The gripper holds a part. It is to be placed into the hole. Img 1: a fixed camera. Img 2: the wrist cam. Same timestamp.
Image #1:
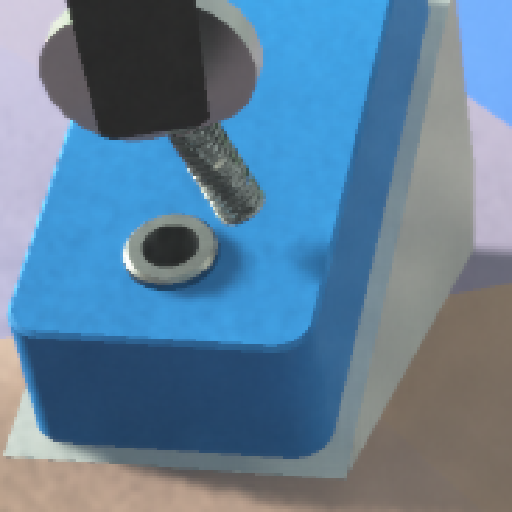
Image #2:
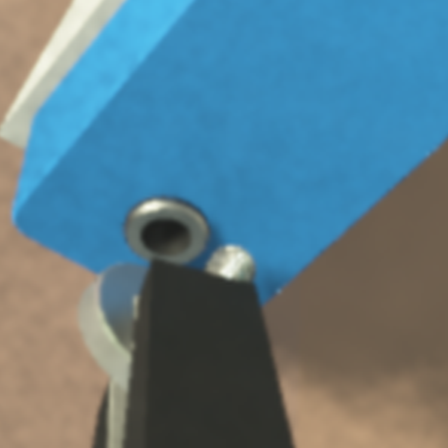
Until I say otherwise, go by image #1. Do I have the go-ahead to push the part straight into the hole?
Not yet. Swing the part's rear end 18° right and 11° toward the camera, pivoting on its tip. Shift the part 0.75 cm left. Then slide it straight in.
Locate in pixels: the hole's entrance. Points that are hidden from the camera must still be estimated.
(170, 245)
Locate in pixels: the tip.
(243, 208)
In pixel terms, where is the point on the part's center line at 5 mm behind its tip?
(219, 170)
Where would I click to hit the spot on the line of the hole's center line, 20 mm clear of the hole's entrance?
(138, 95)
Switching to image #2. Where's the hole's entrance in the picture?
(165, 237)
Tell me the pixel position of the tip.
(234, 266)
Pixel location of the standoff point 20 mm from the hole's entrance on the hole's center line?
(150, 378)
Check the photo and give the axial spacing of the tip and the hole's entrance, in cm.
0.25
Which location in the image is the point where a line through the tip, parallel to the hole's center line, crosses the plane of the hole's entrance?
(235, 250)
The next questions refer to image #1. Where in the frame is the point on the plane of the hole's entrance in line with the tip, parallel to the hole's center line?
(246, 226)
